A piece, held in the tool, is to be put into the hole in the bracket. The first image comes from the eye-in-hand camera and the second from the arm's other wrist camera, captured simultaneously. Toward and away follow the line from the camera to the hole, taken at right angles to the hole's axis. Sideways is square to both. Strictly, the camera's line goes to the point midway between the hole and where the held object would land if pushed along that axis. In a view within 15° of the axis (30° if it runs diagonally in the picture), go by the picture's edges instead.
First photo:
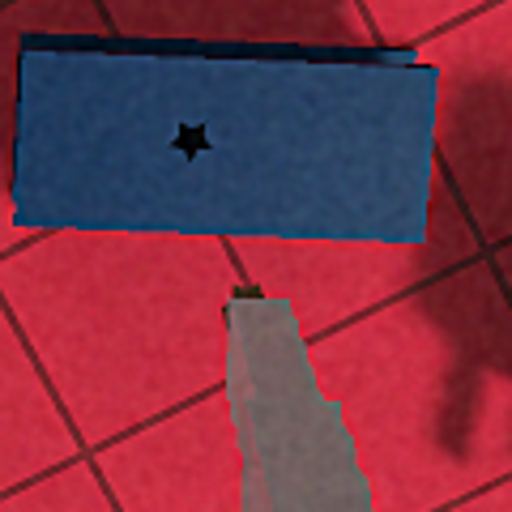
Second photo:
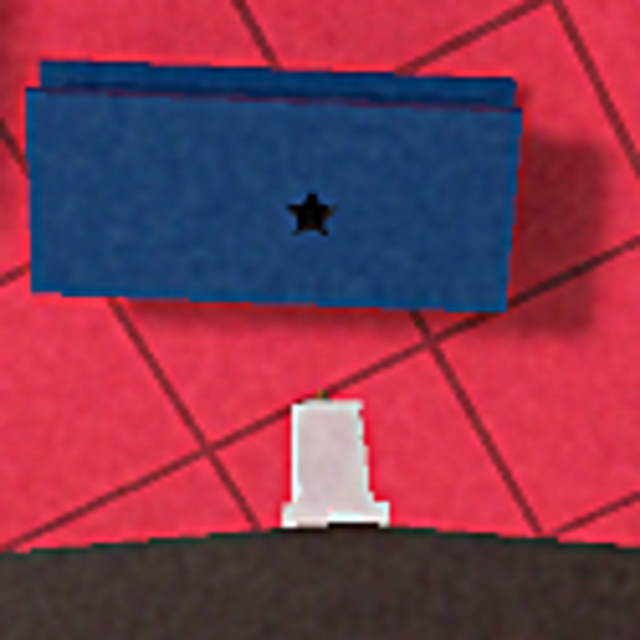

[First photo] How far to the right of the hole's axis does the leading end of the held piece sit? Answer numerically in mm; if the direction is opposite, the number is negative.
-3.0

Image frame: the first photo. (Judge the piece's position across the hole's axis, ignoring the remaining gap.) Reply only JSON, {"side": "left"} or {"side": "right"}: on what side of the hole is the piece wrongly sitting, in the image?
{"side": "left"}

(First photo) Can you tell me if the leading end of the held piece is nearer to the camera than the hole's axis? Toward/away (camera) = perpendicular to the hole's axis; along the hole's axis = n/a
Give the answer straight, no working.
no

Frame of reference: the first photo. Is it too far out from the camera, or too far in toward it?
Too far out from the camera, 1.3 mm.

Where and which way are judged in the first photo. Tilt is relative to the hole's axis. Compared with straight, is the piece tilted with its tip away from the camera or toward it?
It's tilted with its tip toward the camera.

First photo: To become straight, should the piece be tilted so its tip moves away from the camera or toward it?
It should be tilted so its tip moves away from the camera.

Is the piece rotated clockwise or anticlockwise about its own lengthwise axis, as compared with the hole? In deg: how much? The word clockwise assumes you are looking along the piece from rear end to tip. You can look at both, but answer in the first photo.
Can't tell exactly from this view: somewhere between 20.0° clockwise and 10.0° anticlockwise. I'd look again from closer, or from another side.

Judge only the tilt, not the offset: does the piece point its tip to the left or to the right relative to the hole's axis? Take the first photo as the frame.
right

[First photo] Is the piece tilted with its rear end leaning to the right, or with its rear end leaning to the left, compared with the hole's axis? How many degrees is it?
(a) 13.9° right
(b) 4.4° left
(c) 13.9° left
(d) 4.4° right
b
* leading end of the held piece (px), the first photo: (244, 300)
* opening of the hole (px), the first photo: (191, 140)
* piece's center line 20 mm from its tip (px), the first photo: (268, 384)
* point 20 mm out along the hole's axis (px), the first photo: (211, 178)
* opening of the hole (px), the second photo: (311, 215)
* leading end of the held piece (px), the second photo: (322, 410)
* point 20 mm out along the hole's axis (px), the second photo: (308, 278)
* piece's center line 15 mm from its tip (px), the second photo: (327, 472)
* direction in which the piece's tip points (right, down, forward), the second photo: [-0.05, -0.43, 0.90]
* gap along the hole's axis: 59.4 mm
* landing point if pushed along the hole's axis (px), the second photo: (328, 195)
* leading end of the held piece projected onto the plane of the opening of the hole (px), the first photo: (176, 157)
